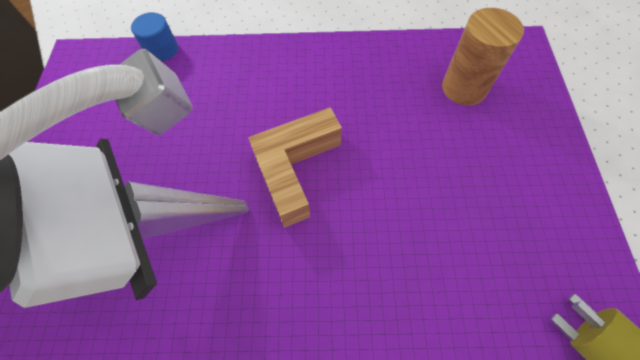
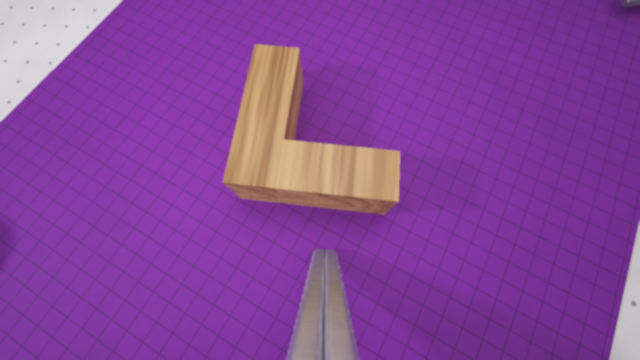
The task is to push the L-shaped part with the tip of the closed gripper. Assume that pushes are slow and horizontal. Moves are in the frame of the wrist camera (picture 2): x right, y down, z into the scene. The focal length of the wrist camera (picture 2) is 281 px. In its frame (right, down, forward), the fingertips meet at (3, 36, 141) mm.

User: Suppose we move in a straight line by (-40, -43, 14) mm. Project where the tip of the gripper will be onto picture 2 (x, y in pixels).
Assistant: (252, 168)

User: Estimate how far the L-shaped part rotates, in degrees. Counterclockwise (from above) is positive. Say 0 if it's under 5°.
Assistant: -16

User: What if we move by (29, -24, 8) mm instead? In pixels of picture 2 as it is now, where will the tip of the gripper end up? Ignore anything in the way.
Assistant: (378, 202)
